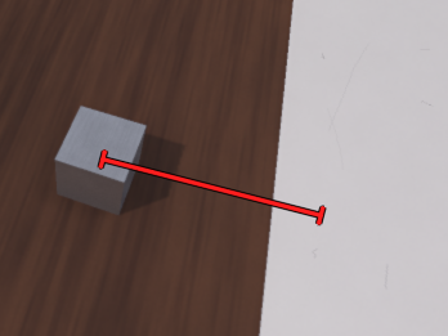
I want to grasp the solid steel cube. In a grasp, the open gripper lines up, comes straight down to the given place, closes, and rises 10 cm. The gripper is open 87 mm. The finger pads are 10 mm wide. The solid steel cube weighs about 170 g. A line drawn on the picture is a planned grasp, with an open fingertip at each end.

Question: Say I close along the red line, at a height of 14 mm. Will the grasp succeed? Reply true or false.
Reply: false
